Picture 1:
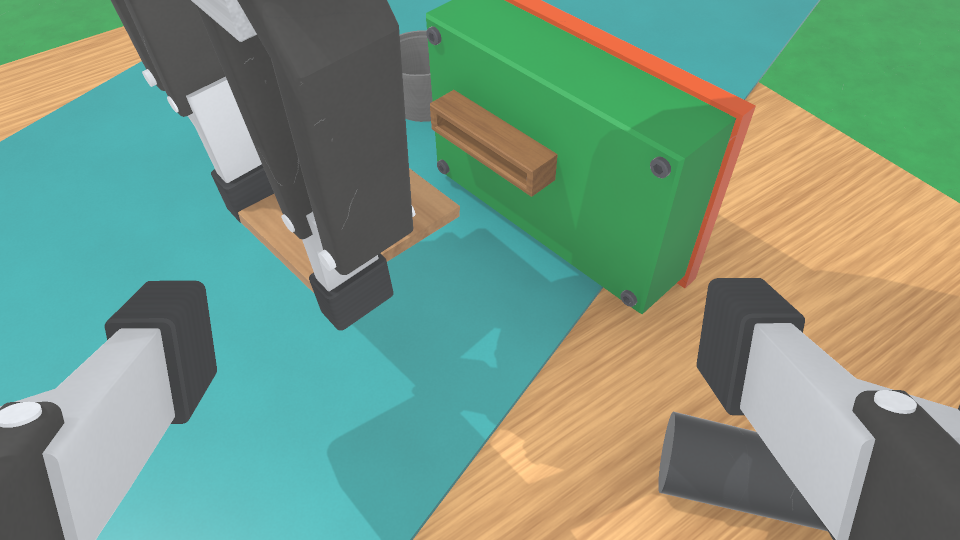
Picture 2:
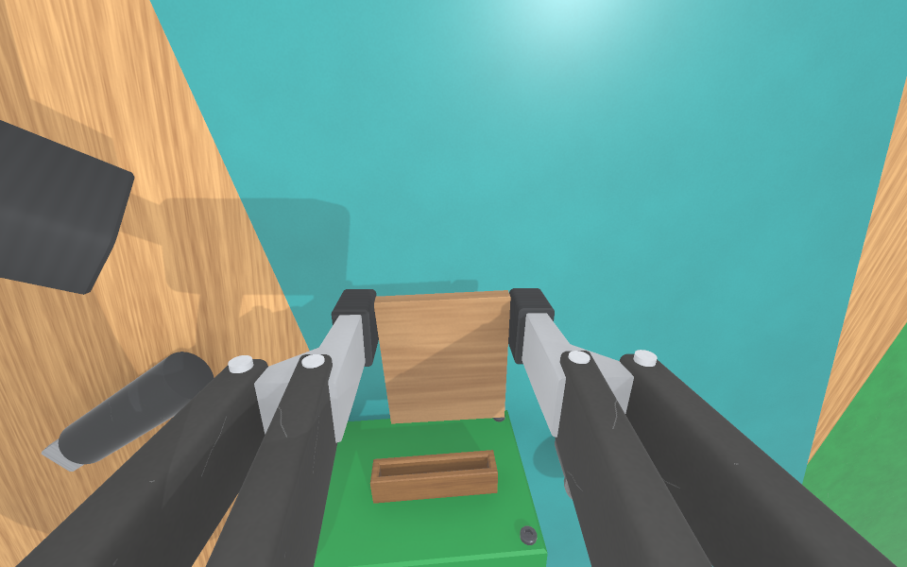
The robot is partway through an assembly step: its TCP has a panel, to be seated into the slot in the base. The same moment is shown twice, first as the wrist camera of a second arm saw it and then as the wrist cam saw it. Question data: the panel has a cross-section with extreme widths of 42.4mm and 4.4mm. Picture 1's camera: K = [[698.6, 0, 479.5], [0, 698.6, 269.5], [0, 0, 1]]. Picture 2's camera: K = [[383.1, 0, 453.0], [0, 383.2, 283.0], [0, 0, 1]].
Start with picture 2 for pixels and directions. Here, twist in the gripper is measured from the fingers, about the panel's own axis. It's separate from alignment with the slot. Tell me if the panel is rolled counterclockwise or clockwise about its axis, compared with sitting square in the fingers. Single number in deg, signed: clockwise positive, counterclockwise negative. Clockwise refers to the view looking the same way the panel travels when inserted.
0
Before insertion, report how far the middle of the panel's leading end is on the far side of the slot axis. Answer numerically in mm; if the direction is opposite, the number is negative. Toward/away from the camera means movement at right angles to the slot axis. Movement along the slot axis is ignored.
2.5
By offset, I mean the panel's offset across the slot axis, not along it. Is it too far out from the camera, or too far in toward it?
Too far out from the camera, 2.5 mm.
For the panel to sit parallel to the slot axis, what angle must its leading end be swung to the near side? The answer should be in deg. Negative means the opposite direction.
4
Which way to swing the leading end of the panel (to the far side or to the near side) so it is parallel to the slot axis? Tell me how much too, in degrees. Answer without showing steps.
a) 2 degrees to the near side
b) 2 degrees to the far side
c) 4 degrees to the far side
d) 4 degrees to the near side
d
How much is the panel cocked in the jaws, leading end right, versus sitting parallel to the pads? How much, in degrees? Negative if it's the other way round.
3
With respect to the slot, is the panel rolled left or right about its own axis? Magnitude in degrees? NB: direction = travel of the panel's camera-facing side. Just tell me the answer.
Left, 1 degree
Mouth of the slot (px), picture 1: [478, 149]
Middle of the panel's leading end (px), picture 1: [416, 177]
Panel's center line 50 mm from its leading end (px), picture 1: [286, 251]
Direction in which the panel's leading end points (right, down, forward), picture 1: [0.71, -0.50, 0.49]
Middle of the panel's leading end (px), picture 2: [447, 416]
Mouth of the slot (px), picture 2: [434, 465]
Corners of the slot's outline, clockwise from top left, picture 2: [379, 463], [487, 455], [489, 466], [378, 475]
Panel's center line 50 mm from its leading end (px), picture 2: [442, 303]
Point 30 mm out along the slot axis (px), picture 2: [430, 406]
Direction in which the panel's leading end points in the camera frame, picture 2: [0.03, 0.88, 0.48]
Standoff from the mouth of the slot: 22.4 mm
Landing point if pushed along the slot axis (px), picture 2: [449, 458]
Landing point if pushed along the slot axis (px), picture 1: [465, 146]
